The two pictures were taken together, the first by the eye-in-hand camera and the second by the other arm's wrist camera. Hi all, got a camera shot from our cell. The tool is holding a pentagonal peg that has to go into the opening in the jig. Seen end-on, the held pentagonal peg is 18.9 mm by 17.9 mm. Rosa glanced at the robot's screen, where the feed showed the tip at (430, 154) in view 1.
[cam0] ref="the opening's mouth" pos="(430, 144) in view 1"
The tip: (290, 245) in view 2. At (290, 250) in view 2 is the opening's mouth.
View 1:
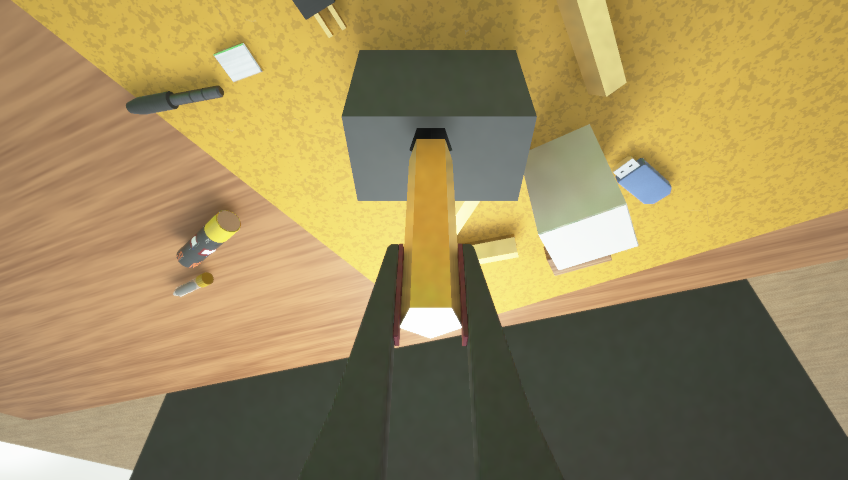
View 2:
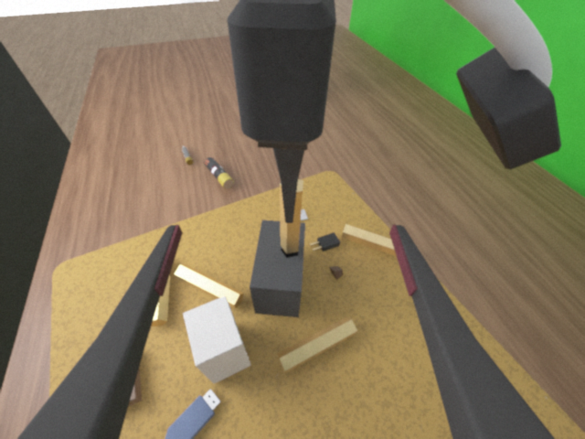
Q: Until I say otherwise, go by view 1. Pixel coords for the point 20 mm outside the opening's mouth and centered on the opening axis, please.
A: (430, 173)
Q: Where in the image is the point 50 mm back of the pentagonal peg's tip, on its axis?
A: (430, 243)
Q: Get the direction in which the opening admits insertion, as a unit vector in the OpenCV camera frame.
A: [0.00, -0.76, 0.65]
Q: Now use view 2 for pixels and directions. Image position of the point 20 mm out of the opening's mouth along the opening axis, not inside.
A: (290, 238)
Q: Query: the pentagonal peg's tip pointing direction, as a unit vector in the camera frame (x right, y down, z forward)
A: [-0.01, 0.63, 0.77]
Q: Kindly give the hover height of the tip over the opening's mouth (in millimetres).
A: 7.6 mm
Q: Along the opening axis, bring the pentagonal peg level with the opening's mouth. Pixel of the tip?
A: (290, 250)
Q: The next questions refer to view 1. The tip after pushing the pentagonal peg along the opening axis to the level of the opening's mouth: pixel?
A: (430, 144)
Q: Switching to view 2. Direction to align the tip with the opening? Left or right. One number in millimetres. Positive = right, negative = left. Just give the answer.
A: 0.0
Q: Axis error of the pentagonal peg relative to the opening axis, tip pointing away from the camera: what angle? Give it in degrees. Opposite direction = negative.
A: 0.0
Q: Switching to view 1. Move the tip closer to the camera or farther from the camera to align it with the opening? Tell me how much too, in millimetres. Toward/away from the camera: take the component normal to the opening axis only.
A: 0.0 mm
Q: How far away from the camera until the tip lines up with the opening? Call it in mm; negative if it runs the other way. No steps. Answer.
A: 0.0
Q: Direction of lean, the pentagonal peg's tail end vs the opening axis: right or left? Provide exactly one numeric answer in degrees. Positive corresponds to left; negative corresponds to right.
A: 0.0
